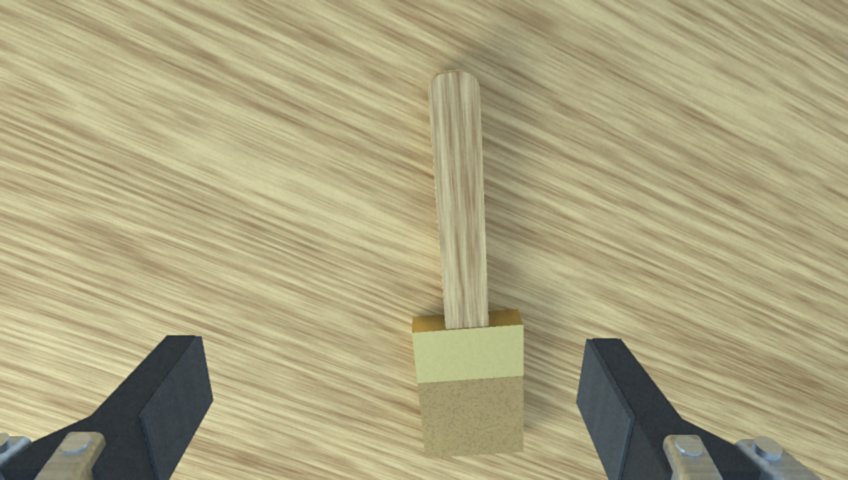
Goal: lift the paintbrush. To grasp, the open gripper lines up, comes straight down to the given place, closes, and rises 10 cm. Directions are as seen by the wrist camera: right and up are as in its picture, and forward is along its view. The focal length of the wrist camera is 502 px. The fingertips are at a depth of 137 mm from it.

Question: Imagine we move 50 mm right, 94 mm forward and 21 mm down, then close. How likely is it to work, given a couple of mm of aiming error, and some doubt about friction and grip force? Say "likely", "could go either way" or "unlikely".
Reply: likely

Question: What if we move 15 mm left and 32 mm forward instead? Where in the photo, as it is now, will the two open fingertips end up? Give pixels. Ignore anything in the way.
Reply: (204, 344) and (506, 346)

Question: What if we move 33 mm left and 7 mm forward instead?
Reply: (102, 362) and (457, 364)

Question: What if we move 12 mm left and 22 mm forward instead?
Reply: (202, 350) and (522, 352)

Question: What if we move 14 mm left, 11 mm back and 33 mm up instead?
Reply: (131, 248) and (537, 252)

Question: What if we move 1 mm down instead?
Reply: (207, 372) and (579, 375)

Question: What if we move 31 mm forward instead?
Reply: (248, 344) and (551, 347)
